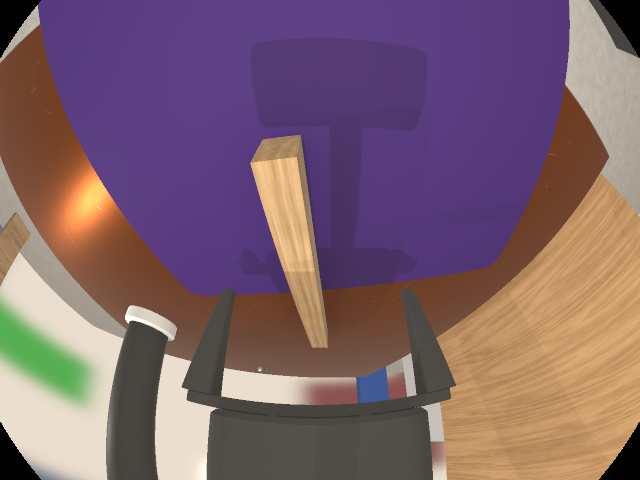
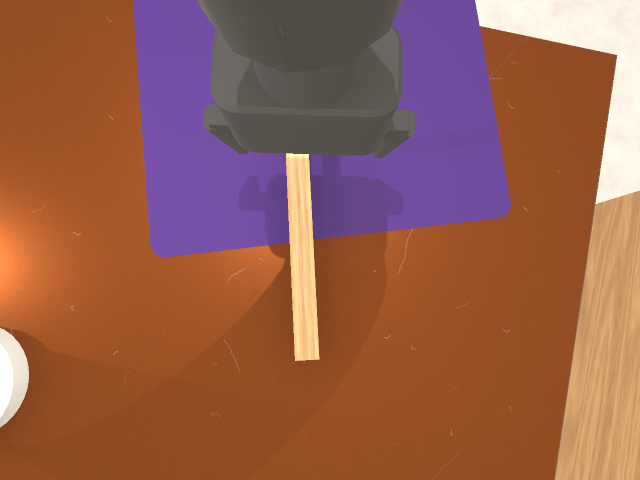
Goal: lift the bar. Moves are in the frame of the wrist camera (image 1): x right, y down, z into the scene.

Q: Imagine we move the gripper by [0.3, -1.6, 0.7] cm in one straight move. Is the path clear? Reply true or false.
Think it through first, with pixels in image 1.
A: Path of the gripper's tip: [318, 293] to [322, 263]
Height above the table: 3.9 cm to 2.3 cm
Nothing is in the way.
Answer: true

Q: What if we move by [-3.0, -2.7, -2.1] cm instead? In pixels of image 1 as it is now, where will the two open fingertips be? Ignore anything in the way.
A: [171, 245] and [358, 245]

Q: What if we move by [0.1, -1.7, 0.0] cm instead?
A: [236, 262] and [404, 261]

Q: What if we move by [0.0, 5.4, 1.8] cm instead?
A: [250, 357] and [386, 357]
